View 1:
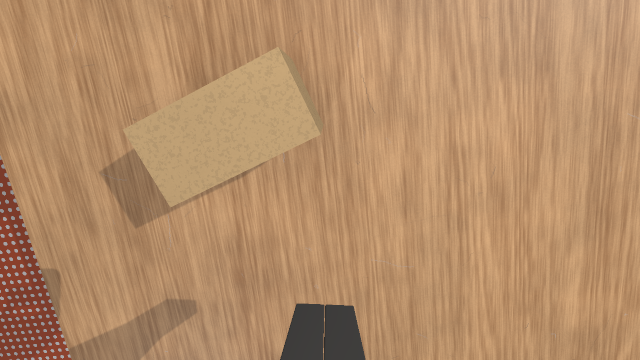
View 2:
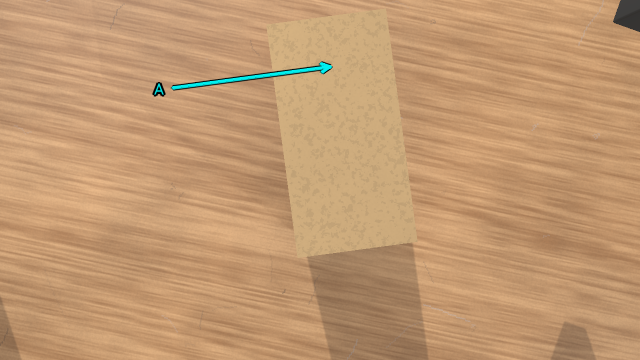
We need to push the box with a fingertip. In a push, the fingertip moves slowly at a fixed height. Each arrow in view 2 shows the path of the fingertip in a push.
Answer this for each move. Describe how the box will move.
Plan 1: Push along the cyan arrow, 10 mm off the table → It slides, and turns clockwise by about 30° (seen from above).
